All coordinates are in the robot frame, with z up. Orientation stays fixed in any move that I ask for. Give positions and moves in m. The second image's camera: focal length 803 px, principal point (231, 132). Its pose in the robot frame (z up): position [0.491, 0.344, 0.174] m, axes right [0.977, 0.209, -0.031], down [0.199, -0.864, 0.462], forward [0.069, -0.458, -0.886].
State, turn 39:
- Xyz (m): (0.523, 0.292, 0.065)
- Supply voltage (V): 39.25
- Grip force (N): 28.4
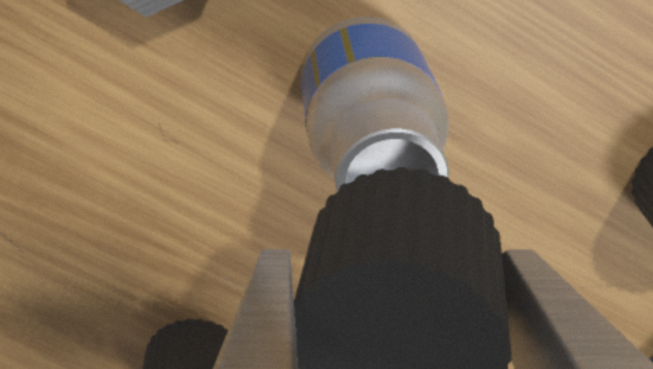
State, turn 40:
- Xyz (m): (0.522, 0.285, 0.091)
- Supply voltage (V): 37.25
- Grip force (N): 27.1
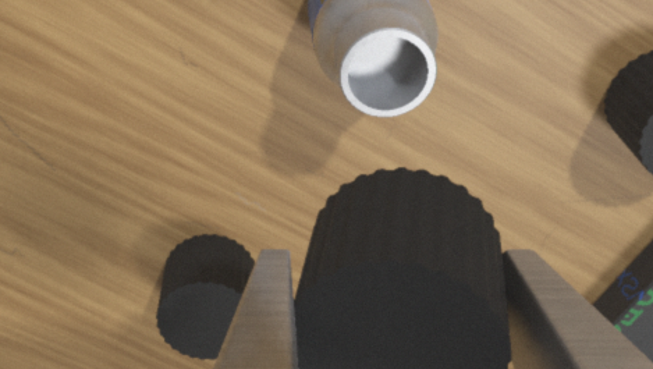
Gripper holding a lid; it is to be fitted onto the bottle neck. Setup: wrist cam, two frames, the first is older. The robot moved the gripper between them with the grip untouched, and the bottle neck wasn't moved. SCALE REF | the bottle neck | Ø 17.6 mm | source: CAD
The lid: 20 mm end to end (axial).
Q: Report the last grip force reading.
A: 27.1 N
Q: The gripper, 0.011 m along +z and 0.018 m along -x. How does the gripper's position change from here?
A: (-0.018, 0.000, 0.011)
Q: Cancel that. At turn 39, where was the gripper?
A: (0.523, 0.292, 0.065)
